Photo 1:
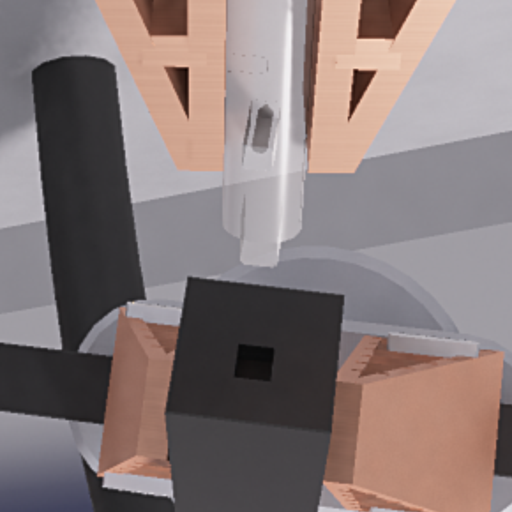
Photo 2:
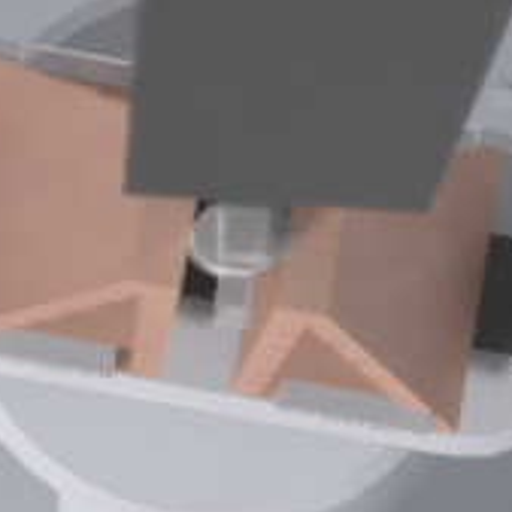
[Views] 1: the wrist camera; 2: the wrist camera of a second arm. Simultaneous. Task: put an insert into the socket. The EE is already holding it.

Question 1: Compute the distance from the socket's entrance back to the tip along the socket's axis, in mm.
28.8 mm

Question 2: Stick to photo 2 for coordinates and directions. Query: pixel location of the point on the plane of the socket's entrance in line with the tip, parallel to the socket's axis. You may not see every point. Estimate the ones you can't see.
(278, 93)

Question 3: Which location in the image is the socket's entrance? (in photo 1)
(254, 362)

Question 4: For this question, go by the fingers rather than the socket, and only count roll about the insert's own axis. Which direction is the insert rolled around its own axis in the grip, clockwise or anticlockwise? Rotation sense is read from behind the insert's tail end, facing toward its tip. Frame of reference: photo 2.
clockwise

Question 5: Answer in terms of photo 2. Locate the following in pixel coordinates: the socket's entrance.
(281, 95)

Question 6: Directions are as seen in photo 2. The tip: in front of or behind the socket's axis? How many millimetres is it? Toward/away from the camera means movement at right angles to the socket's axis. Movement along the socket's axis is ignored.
behind, 0.1 mm

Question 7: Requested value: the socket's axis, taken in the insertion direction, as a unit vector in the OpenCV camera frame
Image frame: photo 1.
[-0.01, 0.55, 0.84]

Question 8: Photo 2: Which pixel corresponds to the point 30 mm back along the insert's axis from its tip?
(233, 243)

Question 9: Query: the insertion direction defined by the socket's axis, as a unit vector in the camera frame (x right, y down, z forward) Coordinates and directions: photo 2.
[0.10, -0.46, -0.88]

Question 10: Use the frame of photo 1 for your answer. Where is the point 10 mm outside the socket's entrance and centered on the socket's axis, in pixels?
(255, 329)

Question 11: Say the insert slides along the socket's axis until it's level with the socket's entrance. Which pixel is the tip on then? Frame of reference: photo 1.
(256, 361)

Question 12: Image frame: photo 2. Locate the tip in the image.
(246, 233)

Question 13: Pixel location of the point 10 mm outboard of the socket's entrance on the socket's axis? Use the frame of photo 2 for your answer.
(268, 148)

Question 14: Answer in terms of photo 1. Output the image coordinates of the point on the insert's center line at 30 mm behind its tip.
(268, 34)

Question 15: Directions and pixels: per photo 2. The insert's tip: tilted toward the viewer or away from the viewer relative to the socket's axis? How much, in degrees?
toward, 18 degrees

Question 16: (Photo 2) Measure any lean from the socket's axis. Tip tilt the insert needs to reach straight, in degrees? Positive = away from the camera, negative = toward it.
+18°

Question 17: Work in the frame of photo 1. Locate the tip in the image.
(260, 256)

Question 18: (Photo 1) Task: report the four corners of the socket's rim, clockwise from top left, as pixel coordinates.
(238, 343), (274, 347), (270, 381), (234, 376)

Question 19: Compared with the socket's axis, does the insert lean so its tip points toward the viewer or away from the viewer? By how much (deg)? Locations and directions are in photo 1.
toward, 18 degrees
